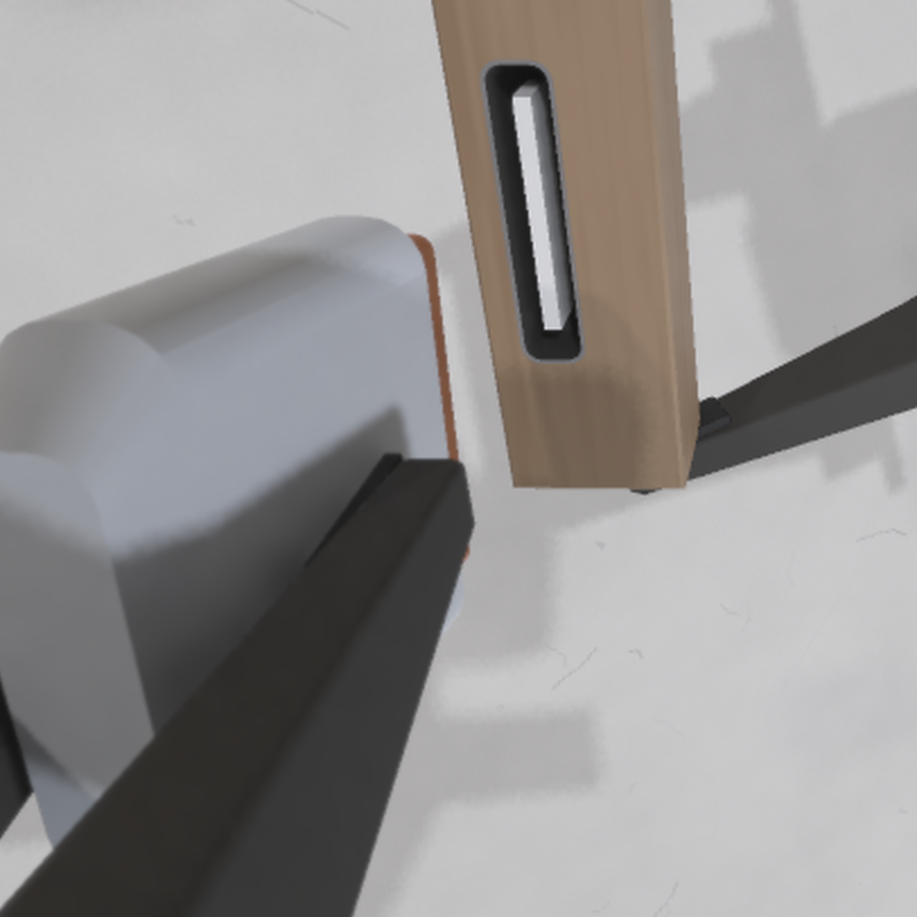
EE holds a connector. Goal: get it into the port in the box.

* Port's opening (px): [536, 222]
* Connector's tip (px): [422, 406]
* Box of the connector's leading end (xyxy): [366, 232, 472, 562]
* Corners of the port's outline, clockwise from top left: [482, 64], [546, 64], [583, 360], [527, 359]
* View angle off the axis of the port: 24.4°
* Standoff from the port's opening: 22.3 mm
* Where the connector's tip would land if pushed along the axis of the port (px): [488, 303]
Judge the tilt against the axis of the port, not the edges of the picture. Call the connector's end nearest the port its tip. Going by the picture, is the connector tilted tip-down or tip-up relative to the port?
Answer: tip-down
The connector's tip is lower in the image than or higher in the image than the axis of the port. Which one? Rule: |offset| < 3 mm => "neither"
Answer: Lower
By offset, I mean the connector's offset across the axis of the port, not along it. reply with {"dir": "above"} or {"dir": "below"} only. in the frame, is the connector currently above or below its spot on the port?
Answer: {"dir": "below"}
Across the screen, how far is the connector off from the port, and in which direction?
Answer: 6.1 mm to the left
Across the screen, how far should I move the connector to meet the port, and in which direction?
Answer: 6.1 mm to the right
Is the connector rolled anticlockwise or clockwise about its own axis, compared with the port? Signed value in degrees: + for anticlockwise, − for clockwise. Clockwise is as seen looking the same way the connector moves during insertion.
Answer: 0.0
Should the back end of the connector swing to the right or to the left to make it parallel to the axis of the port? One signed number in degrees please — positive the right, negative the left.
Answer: 3.3
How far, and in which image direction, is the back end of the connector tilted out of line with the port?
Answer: 3.3° to the left
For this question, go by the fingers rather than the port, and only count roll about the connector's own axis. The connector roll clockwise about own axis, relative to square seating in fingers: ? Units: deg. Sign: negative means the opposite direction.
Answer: 0.3
